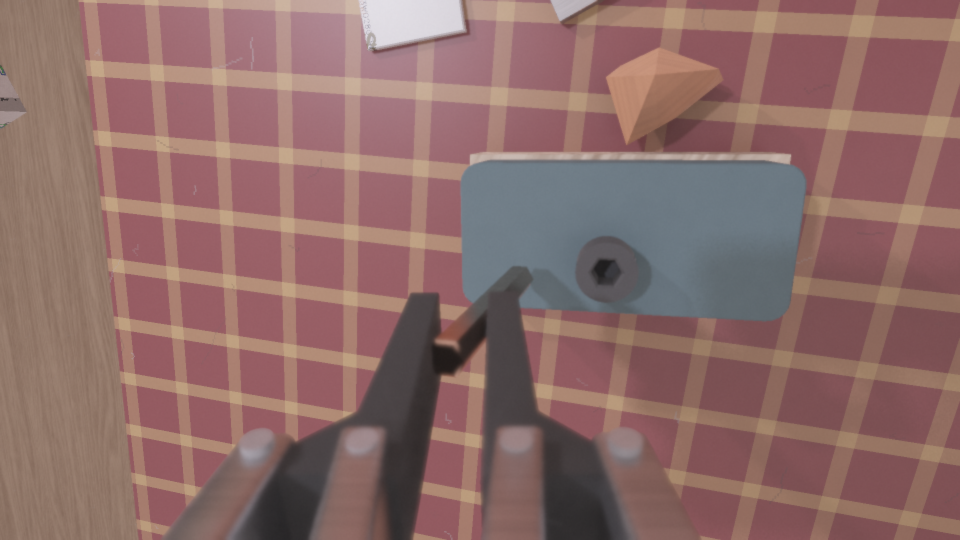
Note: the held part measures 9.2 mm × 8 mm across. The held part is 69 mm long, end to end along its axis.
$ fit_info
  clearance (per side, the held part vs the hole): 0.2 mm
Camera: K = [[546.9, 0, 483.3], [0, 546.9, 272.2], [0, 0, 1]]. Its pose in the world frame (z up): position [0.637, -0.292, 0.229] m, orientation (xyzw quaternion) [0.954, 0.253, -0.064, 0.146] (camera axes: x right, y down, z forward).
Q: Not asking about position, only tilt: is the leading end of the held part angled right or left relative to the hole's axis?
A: right

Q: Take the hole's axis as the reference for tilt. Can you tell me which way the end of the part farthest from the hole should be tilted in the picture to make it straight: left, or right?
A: Right

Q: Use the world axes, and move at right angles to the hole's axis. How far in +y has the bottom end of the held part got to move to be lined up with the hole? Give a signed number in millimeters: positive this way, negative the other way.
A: 15

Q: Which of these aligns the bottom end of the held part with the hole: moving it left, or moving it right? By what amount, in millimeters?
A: 27 mm right

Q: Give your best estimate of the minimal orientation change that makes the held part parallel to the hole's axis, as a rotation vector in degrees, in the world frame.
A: [-2, 5, 0]

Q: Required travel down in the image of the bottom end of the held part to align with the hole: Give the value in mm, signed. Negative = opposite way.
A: -3

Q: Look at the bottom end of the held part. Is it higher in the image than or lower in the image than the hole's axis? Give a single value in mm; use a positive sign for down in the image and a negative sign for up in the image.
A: 3

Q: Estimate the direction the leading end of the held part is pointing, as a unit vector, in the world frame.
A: [0.08, 0.04, -1.00]

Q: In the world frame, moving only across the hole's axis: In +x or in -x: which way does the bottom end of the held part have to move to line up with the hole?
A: +x
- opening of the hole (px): (606, 273)
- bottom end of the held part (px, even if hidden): (520, 277)
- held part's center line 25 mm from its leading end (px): (499, 299)
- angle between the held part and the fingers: 18°
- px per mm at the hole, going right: 3.3

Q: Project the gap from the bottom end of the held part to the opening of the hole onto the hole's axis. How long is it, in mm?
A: Can't tell exactly from nearly end-on: about 0 to 16 mm. A side view would settle it.
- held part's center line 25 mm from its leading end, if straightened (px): (508, 300)
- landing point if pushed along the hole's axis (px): (520, 277)
